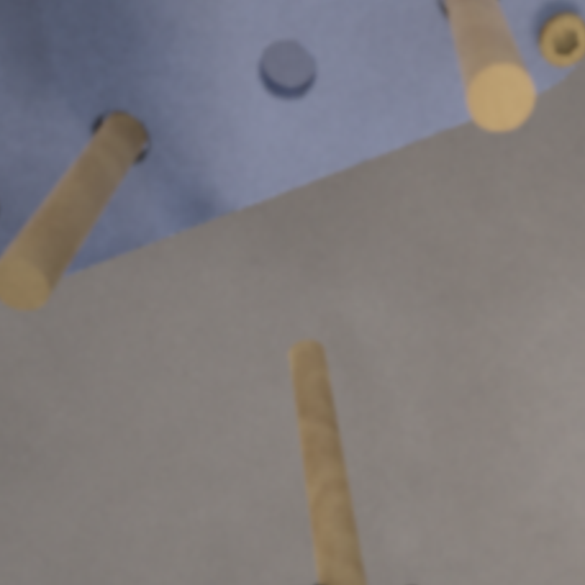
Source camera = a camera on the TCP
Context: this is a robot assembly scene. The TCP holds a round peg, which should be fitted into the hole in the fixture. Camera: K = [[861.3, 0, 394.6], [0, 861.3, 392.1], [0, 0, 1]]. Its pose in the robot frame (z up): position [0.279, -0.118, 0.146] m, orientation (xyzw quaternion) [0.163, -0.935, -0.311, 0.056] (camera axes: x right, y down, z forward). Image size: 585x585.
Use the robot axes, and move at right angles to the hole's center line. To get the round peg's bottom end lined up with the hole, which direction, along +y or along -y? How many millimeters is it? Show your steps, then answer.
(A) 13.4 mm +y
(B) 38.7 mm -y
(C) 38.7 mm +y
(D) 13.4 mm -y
Move right ≈ -10.2 mm, along [-0.99, -0.10, 0.00]
Move to the far side ≈ -40.1 mm, along [-0.10, 0.99, 0.00]
y: -10.2 × -0.1 + -40.1 × 0.99 = -38.7 mm
=> B

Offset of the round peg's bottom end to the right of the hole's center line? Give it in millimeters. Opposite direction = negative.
+10.2

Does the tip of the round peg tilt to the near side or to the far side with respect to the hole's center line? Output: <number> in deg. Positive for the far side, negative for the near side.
-3

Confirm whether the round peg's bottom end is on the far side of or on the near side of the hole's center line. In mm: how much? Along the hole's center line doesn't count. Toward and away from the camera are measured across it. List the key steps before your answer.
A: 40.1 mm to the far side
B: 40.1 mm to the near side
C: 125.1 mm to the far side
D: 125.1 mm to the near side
Tip at (307, 353), hole at (286, 69)
Gap along the axis ≈ 1.7 mm
Pushed straight in, it lands at (308, 347)
Its miss has a component of 263.7 px to the far side
Scale that way ≈ 6.58 px/mm
Offset = 263.7 / 6.58 = 40.1 mm
=> A

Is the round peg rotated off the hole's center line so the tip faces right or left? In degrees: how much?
11° left

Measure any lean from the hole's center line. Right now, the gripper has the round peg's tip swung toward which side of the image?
Left

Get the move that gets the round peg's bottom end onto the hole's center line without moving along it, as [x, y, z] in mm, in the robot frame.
[14.2, -38.8, 0.0]

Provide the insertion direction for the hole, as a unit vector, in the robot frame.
[0.00, 0.00, -1.00]
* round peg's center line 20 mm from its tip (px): (321, 447)
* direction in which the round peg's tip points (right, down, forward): [-0.17, -0.66, 0.73]
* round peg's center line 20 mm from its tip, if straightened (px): (295, 438)
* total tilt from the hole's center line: 11°
